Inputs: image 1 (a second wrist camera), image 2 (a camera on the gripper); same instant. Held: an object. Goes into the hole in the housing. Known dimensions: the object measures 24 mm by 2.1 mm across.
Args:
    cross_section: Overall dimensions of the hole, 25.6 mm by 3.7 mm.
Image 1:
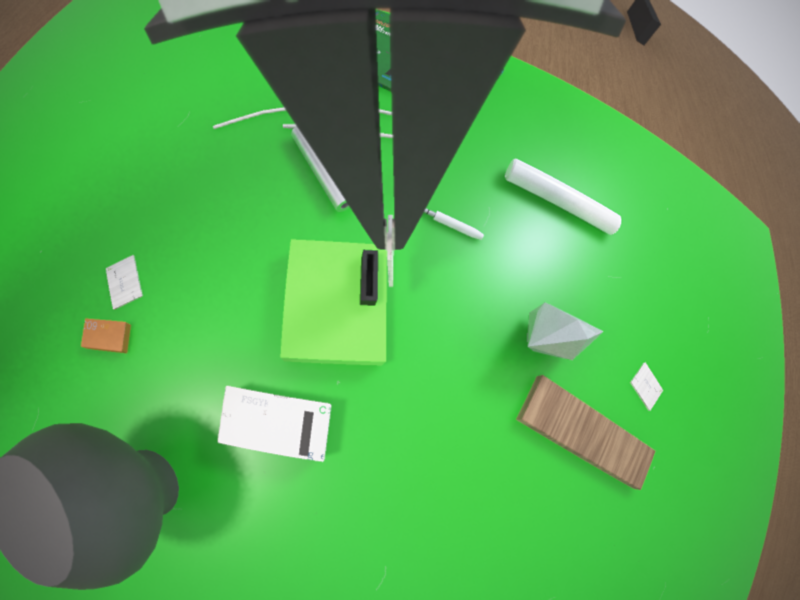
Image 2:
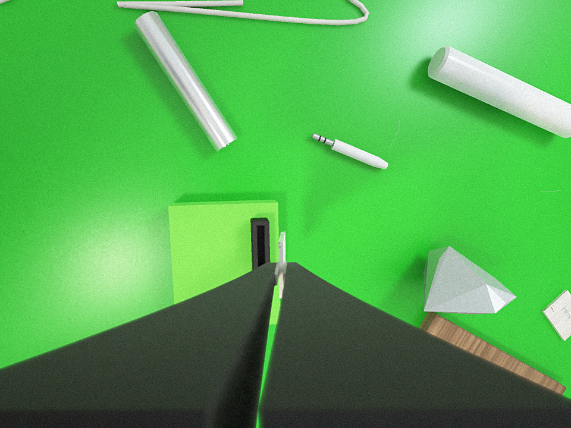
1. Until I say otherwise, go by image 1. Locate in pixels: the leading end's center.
(391, 266)
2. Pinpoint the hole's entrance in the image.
(370, 274)
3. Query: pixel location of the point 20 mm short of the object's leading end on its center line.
(390, 248)
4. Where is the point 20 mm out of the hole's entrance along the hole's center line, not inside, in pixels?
(374, 260)
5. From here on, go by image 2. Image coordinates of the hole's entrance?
(261, 249)
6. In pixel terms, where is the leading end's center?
(283, 255)
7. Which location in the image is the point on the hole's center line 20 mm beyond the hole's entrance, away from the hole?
(264, 258)
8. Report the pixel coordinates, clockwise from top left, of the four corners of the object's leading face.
(281, 231), (285, 231), (285, 278), (281, 278)
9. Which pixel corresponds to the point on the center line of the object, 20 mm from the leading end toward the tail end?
(282, 263)
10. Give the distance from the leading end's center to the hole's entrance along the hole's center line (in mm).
14.6
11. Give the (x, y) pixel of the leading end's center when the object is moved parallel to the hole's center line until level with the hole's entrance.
(279, 248)
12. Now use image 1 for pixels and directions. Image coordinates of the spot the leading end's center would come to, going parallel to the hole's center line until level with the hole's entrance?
(387, 275)
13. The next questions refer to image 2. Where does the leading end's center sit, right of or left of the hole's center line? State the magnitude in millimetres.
10.0 mm right
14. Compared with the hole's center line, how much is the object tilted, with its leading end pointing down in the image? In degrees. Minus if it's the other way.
4
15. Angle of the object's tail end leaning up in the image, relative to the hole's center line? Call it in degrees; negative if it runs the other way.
4
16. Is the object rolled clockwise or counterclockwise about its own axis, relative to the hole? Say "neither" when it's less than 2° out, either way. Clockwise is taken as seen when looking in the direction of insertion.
neither
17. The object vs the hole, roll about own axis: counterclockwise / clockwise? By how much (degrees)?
0°
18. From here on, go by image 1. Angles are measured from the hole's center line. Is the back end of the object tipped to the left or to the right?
left
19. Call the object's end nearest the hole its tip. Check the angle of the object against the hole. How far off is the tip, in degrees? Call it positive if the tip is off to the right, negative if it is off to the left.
+11°
